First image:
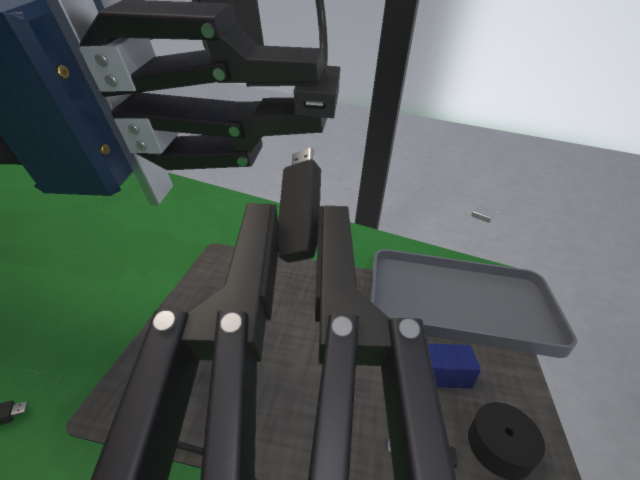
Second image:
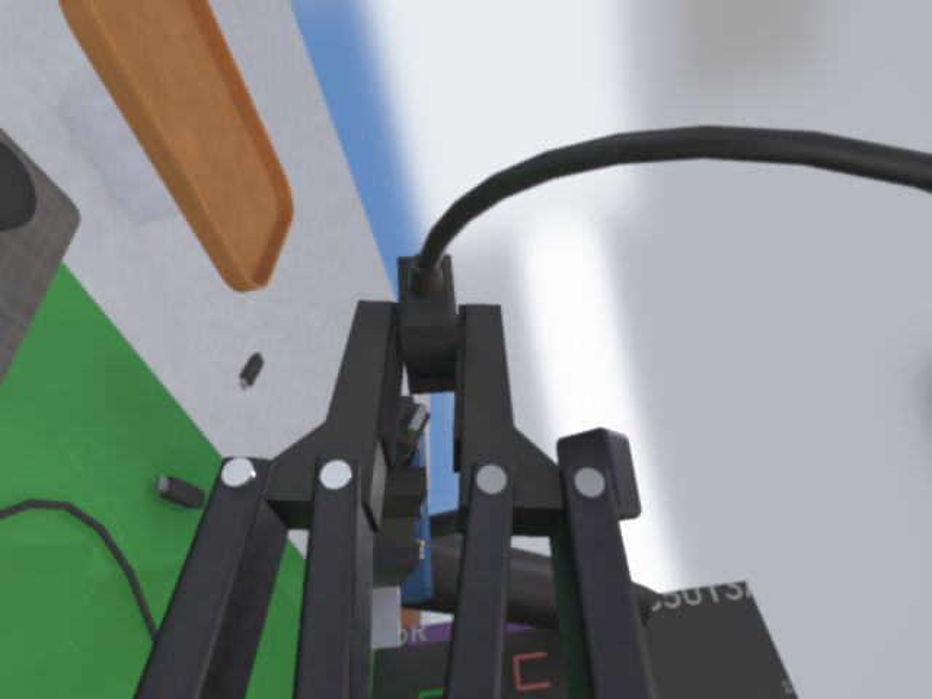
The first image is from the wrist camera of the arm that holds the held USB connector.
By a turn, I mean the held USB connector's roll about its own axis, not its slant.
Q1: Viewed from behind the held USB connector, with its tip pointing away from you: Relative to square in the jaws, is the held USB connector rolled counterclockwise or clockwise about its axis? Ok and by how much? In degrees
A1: Counterclockwise, 28°

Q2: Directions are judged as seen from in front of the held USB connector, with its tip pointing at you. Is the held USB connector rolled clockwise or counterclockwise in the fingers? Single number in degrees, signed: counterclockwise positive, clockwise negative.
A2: -28

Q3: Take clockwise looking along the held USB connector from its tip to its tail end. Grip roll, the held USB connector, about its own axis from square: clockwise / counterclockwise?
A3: Clockwise
